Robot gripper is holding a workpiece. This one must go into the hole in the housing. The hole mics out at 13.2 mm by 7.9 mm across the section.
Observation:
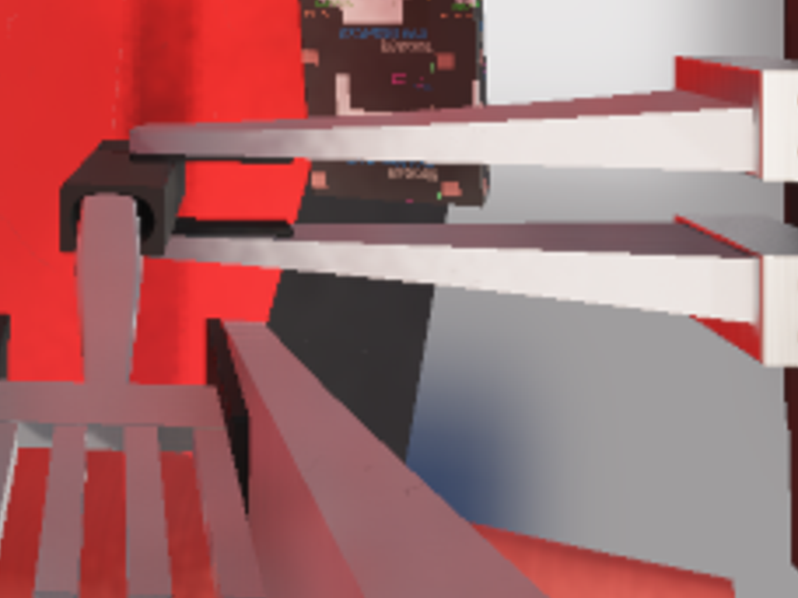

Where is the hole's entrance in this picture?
[111, 220]
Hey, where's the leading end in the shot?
[109, 200]
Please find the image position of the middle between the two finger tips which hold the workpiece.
[106, 357]
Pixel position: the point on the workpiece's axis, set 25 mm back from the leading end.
[108, 235]
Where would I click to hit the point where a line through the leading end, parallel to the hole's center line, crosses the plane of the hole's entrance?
[110, 197]
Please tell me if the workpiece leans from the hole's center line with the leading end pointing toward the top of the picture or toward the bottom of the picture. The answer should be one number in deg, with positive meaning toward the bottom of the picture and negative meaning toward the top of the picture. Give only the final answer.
0
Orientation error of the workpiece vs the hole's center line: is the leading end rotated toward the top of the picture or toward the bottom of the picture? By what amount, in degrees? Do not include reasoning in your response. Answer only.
0 degrees
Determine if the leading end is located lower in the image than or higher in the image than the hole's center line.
higher
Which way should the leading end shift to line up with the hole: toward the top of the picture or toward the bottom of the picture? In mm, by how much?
down, 3.5 mm
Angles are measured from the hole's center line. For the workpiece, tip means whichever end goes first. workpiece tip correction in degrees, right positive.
6
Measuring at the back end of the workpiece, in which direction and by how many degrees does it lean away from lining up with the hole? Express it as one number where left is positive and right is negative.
-6°
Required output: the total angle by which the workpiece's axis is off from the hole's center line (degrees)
6 degrees
